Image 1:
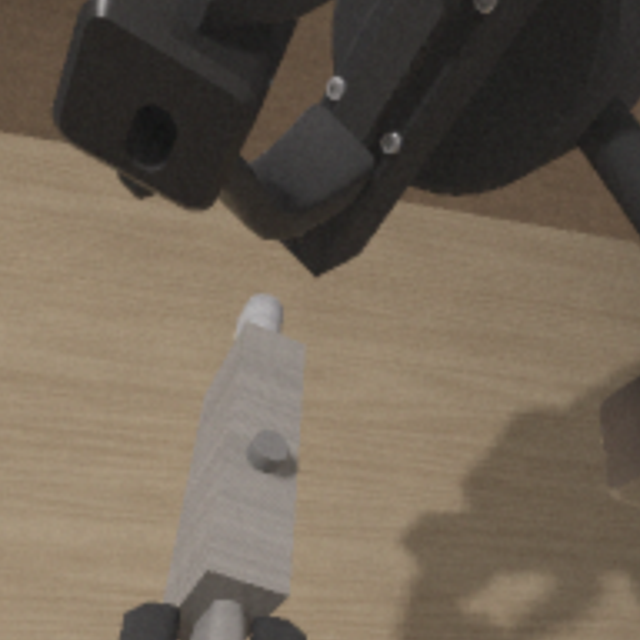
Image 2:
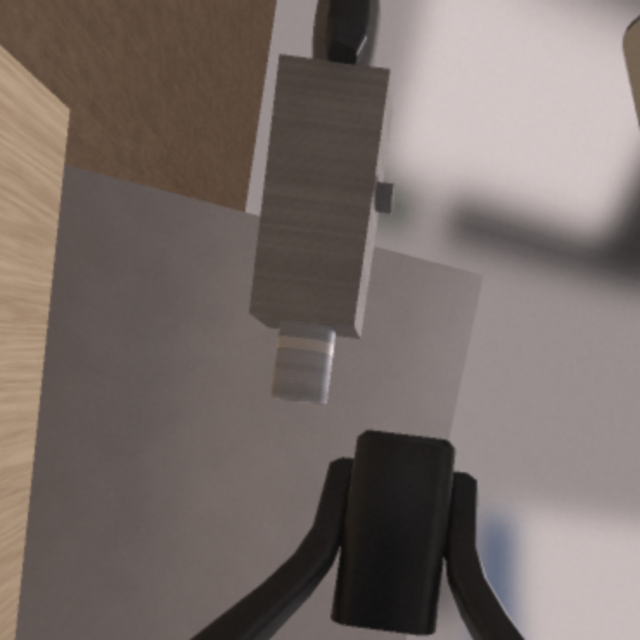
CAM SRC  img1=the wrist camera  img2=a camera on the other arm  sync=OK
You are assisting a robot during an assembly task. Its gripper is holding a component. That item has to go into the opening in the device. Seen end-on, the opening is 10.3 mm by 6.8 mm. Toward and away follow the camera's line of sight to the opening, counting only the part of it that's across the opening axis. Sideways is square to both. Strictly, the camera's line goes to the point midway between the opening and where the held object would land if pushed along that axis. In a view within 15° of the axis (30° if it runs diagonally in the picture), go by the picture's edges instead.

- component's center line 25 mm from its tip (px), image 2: (316, 267)
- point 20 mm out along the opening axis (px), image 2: (408, 360)
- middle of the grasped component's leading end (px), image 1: (260, 315)
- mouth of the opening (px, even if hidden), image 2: (397, 437)

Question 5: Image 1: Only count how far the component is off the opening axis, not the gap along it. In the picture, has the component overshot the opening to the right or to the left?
It has overshot to the right.

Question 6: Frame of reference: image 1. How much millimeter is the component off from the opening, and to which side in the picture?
26.9 mm to the right
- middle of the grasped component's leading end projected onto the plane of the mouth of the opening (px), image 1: (262, 309)
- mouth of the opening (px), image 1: (150, 139)

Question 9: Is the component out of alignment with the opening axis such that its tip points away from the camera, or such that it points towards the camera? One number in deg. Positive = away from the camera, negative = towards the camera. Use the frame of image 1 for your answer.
-0.7
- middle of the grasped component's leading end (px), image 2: (298, 401)

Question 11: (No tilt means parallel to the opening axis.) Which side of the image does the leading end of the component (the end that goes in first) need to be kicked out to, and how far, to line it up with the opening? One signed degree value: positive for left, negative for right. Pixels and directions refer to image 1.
-6.5°
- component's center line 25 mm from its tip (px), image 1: (246, 421)

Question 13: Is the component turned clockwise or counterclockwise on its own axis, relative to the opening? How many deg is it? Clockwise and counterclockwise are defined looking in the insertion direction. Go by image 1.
2.0° counterclockwise

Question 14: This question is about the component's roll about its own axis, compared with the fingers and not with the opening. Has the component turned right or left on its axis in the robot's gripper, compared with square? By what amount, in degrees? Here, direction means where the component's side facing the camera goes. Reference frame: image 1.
19.7° right
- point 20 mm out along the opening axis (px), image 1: (110, 207)

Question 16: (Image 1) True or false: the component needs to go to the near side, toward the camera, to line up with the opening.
True

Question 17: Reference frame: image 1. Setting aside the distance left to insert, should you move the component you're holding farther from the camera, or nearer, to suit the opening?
Nearer
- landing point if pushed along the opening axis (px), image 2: (297, 410)

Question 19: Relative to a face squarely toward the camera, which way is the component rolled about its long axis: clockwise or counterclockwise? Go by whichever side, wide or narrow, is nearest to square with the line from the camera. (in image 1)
clockwise
